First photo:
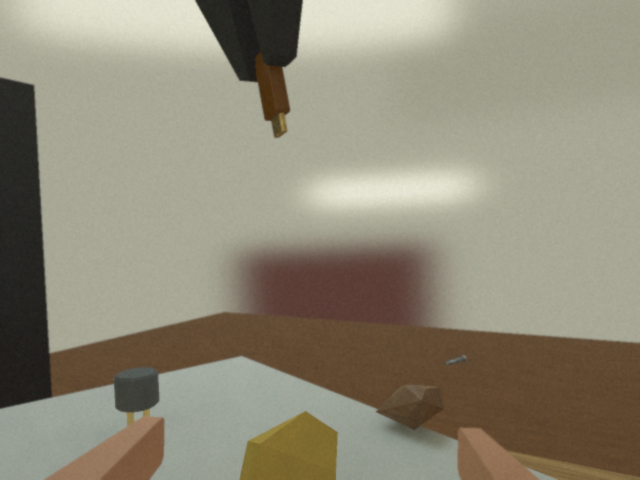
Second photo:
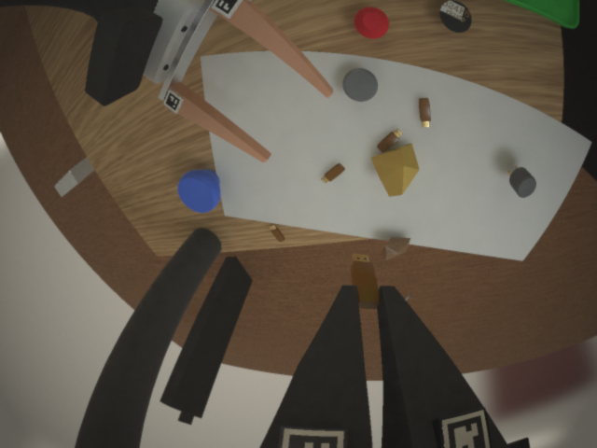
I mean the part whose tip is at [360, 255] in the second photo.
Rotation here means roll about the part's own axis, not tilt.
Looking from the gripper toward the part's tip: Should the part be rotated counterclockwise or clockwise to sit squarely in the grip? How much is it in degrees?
7 degrees counterclockwise
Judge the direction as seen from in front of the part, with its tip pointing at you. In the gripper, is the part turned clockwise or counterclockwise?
counterclockwise
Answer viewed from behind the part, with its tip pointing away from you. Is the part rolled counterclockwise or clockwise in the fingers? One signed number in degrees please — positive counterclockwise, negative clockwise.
-7
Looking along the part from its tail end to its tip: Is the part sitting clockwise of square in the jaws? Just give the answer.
yes
